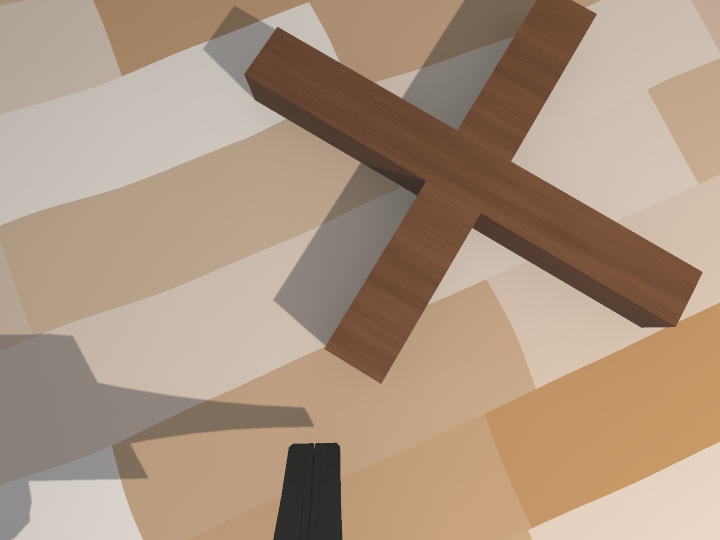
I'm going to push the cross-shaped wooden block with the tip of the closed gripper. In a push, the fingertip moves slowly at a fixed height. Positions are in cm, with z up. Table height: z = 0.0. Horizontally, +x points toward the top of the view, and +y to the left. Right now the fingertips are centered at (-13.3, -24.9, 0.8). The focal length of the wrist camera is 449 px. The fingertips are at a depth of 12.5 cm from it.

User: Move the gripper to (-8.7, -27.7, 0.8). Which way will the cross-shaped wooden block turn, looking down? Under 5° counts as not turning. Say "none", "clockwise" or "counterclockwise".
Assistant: none

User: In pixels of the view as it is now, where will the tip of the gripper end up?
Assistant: (411, 283)
